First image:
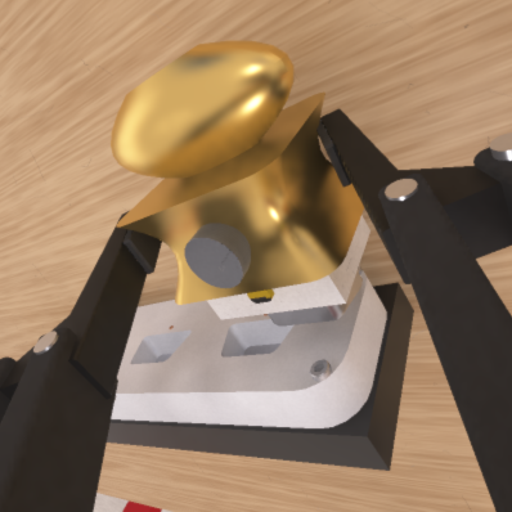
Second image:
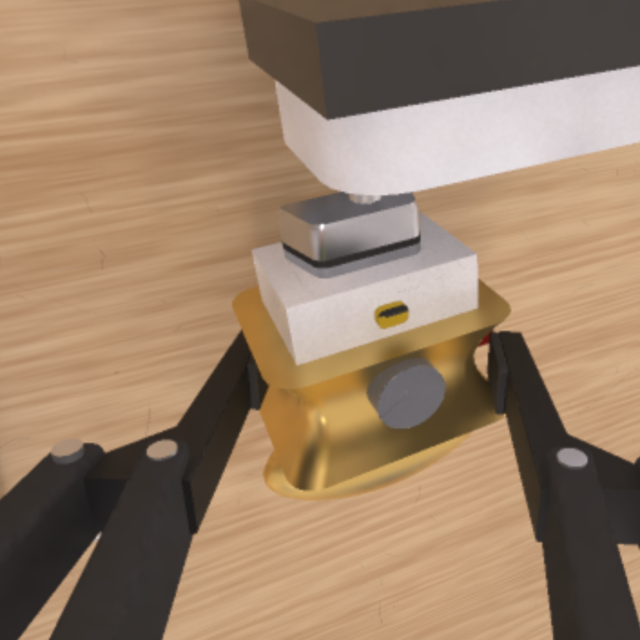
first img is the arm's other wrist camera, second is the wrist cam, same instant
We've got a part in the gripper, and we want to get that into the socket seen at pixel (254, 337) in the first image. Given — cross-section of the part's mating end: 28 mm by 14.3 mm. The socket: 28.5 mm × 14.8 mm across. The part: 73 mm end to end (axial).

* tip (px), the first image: x=313, y=305
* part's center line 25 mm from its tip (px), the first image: x=267, y=234
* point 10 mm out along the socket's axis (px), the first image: x=238, y=313
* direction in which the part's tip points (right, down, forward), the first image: [0.53, 0.80, 0.28]
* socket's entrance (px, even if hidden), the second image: x=475, y=135
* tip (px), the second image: x=354, y=202
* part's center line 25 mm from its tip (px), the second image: x=366, y=311
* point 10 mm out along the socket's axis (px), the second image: x=475, y=182
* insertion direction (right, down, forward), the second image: [-0.06, -0.86, -0.51]
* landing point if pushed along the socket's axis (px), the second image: x=349, y=159
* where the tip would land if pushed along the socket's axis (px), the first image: x=328, y=328

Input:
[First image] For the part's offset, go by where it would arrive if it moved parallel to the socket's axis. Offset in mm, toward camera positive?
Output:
17.6 mm

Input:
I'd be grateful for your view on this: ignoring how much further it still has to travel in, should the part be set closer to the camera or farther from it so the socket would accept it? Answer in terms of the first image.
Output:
farther

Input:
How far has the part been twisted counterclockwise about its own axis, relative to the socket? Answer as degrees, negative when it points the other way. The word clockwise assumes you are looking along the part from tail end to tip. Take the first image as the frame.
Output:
-1

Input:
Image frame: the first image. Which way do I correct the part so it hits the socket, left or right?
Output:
left

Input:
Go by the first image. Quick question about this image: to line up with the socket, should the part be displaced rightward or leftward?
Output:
It should be displaced leftward.
